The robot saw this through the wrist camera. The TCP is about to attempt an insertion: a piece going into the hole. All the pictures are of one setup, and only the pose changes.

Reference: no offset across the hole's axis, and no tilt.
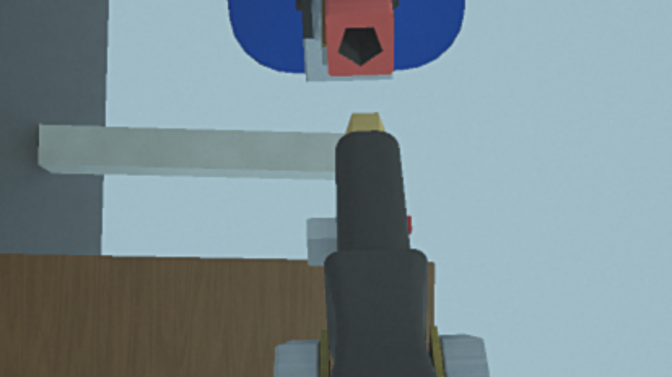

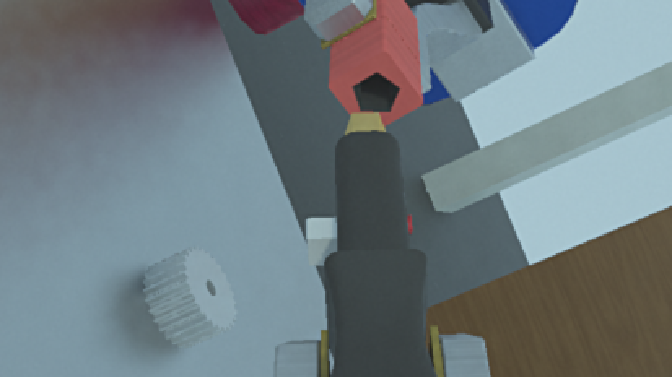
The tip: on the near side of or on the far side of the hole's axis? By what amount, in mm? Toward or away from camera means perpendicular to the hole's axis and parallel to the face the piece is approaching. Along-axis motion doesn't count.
1.5 mm to the near side
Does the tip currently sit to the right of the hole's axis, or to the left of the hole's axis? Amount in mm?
1.4 mm left
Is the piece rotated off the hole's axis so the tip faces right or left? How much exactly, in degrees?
2.2° left
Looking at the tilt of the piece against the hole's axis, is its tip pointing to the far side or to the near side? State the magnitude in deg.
0.2° to the far side
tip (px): (365, 127)
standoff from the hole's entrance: 10.7 mm

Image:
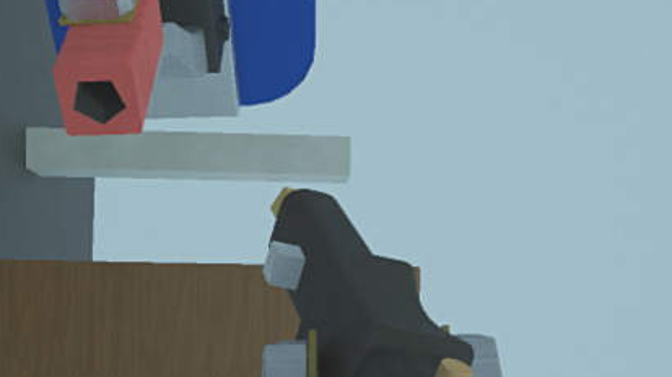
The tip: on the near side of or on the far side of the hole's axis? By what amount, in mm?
9.8 mm to the far side
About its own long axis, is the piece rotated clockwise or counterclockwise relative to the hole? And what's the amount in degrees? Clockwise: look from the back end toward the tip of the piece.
21.7° clockwise
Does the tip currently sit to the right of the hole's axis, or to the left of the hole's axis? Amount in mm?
25.0 mm right
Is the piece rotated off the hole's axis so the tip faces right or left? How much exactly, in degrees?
8.9° left
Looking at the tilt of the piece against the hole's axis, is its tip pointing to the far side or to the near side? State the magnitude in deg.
17.7° to the far side
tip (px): (291, 204)
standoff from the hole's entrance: 1.0 mm

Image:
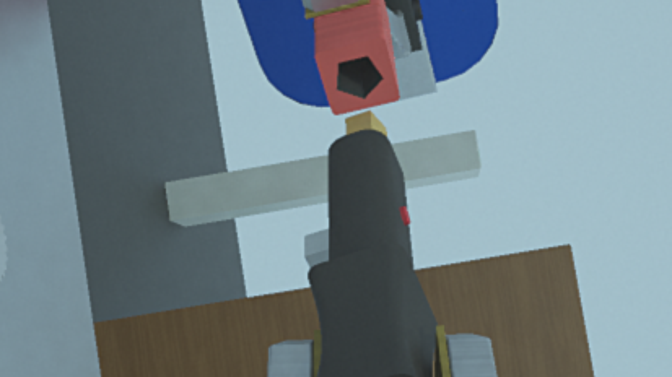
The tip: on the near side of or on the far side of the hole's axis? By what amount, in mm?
1.6 mm to the far side
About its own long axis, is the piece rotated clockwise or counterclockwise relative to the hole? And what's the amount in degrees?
6.1° counterclockwise
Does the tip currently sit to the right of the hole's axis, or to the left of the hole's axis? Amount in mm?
0.2 mm right
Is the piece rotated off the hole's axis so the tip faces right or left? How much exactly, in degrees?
0.8° right
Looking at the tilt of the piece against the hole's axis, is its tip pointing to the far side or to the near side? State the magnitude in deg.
0.7° to the near side
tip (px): (363, 127)
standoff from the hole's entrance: 10.0 mm

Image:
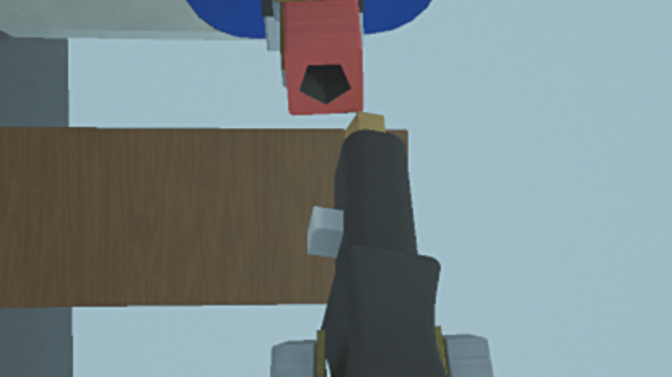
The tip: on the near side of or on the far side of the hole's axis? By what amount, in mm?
6.2 mm to the far side
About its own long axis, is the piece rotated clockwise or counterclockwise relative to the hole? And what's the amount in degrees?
13.4° clockwise
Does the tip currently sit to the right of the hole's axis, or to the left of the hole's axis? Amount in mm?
4.7 mm right
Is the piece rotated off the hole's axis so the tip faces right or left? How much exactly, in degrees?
1.1° right
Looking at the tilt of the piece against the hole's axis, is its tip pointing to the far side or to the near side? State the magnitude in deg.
7.6° to the far side
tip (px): (367, 127)
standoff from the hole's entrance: 1.4 mm

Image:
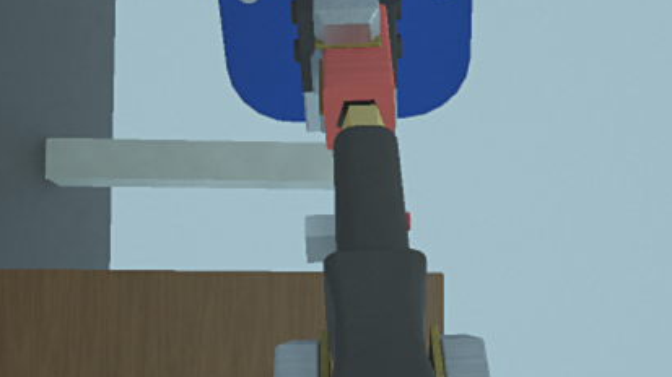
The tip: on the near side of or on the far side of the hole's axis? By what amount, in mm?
4.4 mm to the near side
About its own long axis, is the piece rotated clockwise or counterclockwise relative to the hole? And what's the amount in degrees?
0.7° clockwise
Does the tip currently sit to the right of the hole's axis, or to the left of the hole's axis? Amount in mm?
0.4 mm right
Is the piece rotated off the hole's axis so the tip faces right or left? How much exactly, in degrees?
0.2° left
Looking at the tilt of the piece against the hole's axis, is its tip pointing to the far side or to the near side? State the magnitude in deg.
2.0° to the near side
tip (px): (363, 120)
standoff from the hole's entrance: 7.8 mm

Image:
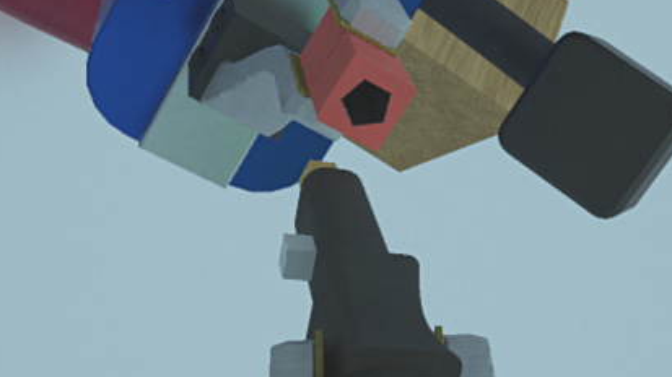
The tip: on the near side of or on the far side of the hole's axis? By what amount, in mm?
7.2 mm to the far side
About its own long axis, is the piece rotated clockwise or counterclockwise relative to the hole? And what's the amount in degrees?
20.8° counterclockwise
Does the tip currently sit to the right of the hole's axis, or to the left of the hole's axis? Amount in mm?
8.4 mm left
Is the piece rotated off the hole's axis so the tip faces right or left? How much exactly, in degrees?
1.1° left
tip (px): (319, 176)
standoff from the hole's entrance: 0.5 mm

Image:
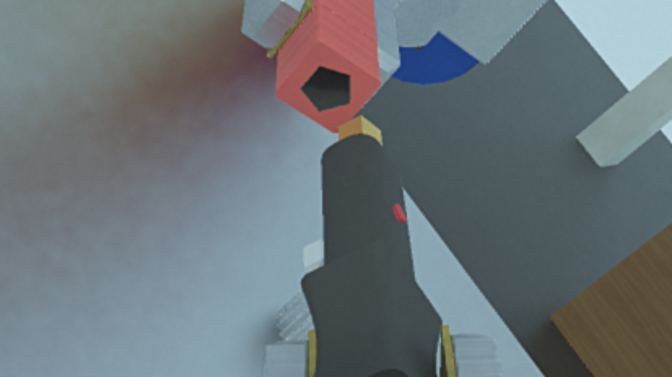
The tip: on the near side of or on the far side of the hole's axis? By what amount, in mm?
6.2 mm to the far side
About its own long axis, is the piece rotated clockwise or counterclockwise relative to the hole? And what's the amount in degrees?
22.8° clockwise
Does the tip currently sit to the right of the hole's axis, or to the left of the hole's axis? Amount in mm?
3.5 mm right
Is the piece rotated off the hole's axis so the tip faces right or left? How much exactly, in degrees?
0.9° left
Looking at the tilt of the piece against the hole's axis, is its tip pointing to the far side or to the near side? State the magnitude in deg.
1.2° to the far side
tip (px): (358, 133)
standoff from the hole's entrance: 0.4 mm
